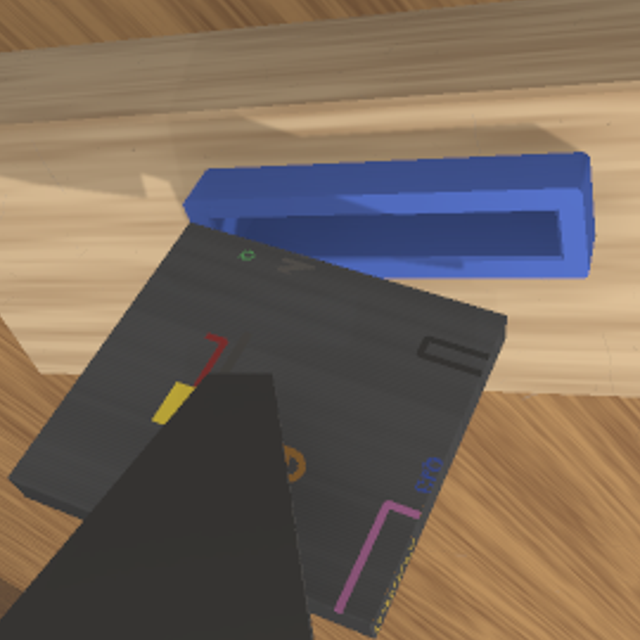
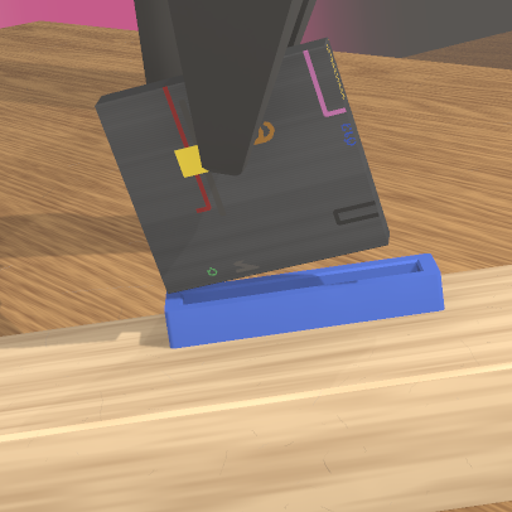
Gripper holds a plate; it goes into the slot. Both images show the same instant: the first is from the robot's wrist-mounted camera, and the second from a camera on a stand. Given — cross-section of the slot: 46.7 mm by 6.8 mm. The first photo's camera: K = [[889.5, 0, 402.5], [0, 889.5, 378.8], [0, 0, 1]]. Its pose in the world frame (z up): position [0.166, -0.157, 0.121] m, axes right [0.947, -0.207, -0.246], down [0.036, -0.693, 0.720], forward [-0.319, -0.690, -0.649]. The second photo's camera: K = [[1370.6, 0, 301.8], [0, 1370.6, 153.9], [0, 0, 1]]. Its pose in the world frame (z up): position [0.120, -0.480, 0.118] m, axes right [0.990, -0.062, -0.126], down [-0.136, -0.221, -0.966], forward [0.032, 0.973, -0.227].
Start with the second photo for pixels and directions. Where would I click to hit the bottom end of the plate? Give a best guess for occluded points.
[277, 264]
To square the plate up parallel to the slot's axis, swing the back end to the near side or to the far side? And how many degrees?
7.9 deg to the far side
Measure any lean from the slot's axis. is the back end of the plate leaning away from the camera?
no
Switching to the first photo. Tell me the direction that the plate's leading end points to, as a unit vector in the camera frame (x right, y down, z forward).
[0.39, -0.79, 0.48]
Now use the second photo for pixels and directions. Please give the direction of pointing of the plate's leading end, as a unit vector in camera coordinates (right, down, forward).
[0.30, 0.89, 0.36]
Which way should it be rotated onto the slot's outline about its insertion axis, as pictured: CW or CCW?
CCW
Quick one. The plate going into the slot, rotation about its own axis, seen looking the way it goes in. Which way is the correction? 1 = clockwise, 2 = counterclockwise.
2
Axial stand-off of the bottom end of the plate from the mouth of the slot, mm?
5 mm
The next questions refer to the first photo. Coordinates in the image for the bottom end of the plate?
[343, 277]
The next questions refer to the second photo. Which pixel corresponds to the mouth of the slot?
[301, 281]
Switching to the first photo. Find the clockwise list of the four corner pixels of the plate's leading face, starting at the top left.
[190, 221], [507, 314], [506, 337], [199, 245]
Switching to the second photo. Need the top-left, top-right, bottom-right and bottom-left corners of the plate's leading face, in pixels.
[173, 282], [390, 233], [388, 245], [168, 294]
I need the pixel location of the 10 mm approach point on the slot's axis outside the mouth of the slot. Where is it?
[294, 233]
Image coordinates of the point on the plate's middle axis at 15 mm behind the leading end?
[253, 196]
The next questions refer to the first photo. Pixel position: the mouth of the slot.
[378, 238]
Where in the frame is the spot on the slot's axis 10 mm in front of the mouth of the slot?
[356, 288]
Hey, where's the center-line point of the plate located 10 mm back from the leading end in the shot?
[309, 336]
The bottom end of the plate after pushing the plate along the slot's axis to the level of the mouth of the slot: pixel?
[354, 253]
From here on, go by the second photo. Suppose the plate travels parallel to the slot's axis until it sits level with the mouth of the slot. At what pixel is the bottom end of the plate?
[281, 288]
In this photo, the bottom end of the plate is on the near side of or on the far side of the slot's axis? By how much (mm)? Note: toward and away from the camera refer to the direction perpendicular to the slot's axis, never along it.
2 mm to the near side
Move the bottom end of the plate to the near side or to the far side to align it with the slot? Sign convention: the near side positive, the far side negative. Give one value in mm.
-2
